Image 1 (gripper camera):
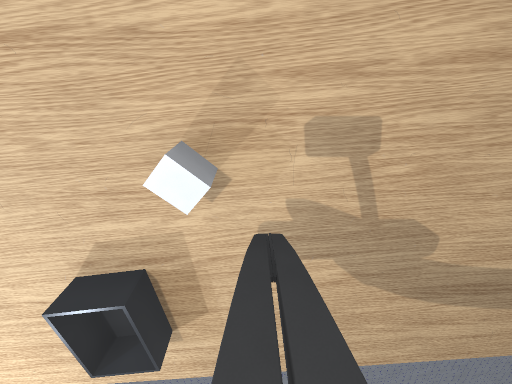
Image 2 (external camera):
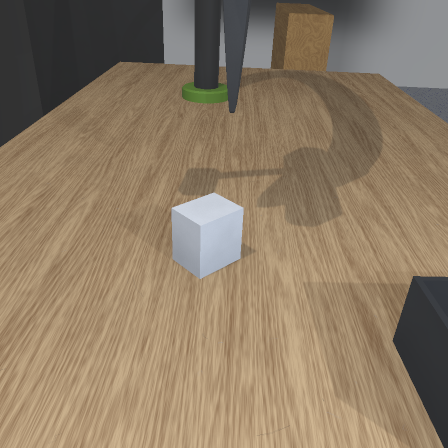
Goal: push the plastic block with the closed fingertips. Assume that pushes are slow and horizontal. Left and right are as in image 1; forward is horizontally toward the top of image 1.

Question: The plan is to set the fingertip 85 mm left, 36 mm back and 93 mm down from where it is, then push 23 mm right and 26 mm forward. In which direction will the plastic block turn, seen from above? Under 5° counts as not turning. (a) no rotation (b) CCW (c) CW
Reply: b
